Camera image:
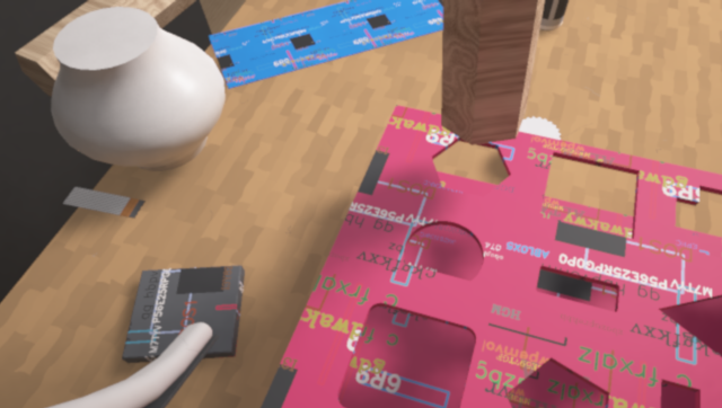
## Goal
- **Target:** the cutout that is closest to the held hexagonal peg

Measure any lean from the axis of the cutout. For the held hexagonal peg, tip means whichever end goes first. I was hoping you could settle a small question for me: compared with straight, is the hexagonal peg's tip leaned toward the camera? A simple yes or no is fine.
Yes
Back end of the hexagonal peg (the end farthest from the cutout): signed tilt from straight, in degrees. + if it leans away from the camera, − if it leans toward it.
8°
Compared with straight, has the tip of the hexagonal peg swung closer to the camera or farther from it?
closer
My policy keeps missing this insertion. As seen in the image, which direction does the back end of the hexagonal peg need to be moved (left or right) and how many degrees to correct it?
Right, 5 degrees
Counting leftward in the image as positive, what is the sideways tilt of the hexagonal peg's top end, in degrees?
5°
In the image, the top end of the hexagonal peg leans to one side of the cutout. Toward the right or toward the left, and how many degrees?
Toward the left, 5°
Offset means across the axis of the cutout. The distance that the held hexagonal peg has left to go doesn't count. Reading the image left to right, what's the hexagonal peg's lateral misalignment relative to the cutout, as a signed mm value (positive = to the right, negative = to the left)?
+1.7 mm
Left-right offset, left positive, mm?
-1.7 mm
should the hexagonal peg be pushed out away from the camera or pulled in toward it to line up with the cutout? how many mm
pulled in toward the camera, 1.9 mm
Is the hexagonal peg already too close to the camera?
No
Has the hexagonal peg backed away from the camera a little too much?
Yes
